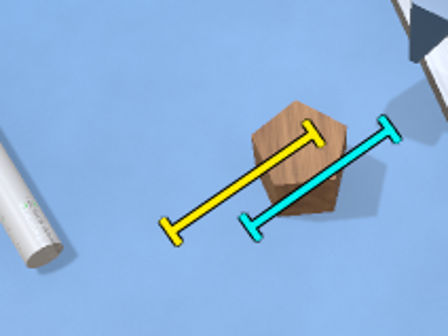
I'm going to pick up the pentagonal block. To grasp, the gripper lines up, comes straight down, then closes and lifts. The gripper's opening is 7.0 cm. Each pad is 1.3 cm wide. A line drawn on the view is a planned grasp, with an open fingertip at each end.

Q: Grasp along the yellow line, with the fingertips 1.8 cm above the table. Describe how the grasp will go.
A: A finger hits the pentagonal block on the way in.
